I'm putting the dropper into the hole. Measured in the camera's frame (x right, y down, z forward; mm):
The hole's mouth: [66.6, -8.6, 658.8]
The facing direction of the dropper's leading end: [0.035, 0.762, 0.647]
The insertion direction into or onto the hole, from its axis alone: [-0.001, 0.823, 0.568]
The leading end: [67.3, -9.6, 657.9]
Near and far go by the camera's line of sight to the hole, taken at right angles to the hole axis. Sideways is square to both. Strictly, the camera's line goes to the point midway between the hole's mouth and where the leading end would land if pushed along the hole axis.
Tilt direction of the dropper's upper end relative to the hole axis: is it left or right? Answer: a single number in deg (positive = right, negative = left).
-1
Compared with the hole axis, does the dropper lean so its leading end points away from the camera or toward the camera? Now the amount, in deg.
Away, 6°
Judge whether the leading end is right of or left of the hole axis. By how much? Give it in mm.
Right, 1 mm
